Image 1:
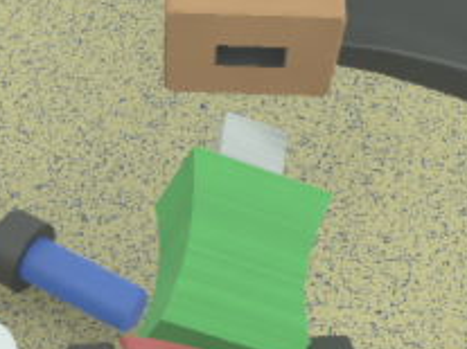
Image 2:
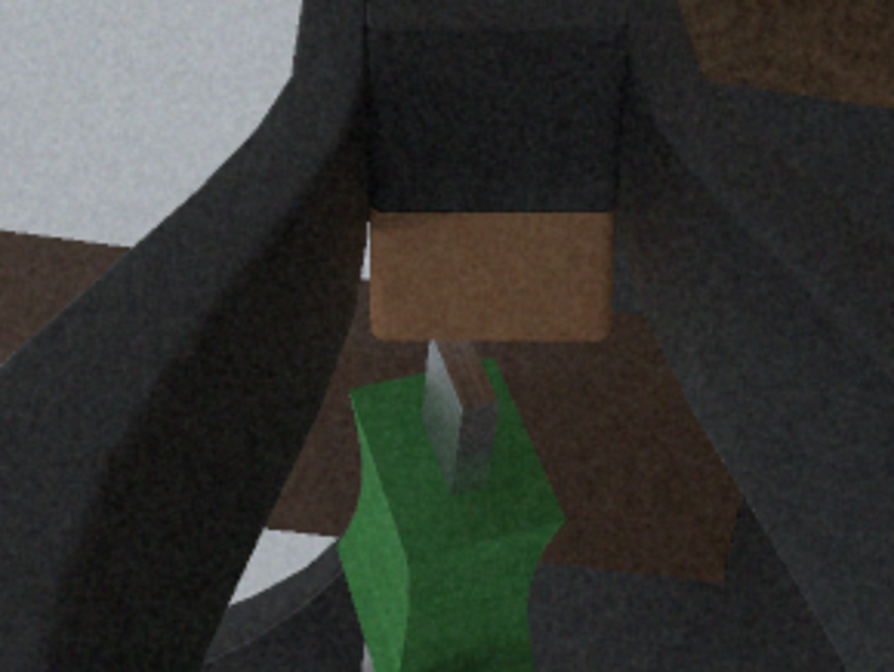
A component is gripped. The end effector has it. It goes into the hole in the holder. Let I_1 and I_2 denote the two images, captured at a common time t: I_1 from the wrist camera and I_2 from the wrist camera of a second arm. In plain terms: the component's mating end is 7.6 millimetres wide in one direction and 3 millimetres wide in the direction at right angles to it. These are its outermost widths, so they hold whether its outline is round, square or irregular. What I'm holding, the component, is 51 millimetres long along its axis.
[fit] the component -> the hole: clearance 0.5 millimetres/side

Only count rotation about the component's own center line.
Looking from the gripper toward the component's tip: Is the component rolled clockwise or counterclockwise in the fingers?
clockwise

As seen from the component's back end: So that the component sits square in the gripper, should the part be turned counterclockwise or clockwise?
counterclockwise

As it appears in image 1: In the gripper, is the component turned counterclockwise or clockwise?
clockwise

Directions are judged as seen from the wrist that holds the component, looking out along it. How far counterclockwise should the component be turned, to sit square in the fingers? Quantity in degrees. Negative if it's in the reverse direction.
20

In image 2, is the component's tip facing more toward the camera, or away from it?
toward
